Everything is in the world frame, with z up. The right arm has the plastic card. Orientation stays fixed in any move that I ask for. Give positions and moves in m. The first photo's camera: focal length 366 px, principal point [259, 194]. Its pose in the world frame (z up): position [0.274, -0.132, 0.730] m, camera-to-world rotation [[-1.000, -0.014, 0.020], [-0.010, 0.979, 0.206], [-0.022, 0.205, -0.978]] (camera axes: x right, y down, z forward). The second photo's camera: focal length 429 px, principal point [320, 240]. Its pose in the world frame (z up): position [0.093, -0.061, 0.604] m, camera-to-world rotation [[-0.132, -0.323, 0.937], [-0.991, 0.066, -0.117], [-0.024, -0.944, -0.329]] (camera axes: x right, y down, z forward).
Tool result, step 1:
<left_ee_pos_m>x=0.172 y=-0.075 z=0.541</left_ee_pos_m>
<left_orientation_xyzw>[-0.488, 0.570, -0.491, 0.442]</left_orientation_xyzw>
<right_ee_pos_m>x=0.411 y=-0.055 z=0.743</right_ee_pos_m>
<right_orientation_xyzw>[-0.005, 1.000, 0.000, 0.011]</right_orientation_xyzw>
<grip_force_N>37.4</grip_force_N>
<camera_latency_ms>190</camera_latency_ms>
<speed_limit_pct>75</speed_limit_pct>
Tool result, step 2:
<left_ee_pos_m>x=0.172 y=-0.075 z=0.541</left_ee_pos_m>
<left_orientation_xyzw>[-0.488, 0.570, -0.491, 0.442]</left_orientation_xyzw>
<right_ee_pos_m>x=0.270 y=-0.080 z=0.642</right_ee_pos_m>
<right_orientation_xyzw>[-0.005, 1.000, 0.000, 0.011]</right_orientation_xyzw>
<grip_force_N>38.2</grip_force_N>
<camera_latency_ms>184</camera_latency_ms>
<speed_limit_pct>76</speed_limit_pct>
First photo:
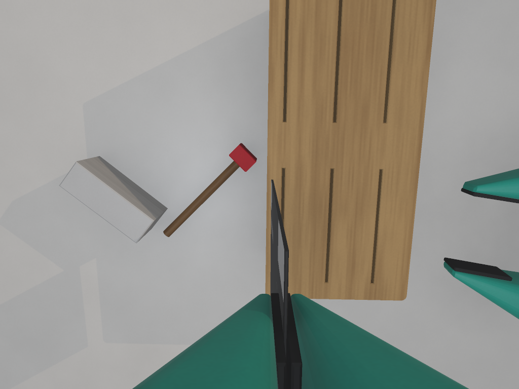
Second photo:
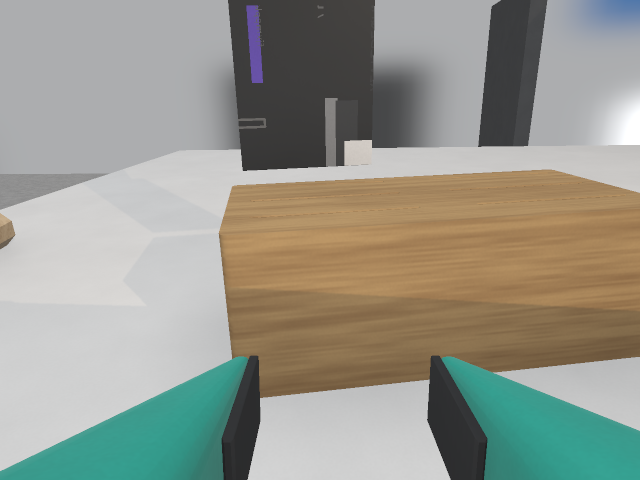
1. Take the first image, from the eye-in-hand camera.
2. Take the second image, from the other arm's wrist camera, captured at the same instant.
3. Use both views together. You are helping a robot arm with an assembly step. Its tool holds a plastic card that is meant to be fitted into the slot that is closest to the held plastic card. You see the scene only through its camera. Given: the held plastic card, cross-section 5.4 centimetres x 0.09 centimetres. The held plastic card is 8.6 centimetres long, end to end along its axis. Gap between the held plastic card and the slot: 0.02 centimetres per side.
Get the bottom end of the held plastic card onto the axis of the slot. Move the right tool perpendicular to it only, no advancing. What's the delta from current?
x=-0.005 y=-0.004 z=0.000
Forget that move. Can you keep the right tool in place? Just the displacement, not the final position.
x=0.000 y=0.000 z=0.000
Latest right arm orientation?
[-0.005, 1.000, 0.000, 0.011]
